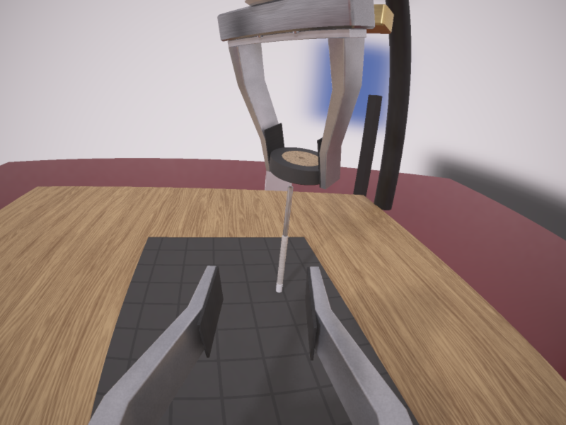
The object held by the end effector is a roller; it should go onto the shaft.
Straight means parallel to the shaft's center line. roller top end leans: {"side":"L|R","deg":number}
{"side":"R","deg":2}
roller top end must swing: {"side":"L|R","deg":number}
{"side":"L","deg":2}
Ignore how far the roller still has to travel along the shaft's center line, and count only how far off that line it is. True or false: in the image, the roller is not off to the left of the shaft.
True
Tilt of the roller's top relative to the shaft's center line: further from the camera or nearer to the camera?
nearer
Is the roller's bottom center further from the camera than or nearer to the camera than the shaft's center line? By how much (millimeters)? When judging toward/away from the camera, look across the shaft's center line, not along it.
Unclear from this view: somewhere between 12 mm nearer and 2 mm further. I'd look again from closer, or from another side.
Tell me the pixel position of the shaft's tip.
(290, 185)
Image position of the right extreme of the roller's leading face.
(330, 176)
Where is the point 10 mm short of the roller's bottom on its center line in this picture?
(301, 160)
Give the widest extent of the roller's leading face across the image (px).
62 px
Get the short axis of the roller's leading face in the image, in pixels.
24 px
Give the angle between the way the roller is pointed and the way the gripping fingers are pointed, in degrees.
13 deg
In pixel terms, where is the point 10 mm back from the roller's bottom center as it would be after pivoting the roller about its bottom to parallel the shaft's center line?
(301, 160)
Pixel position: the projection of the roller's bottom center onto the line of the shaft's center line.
(292, 169)
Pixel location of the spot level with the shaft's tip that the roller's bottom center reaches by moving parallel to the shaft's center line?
(297, 188)
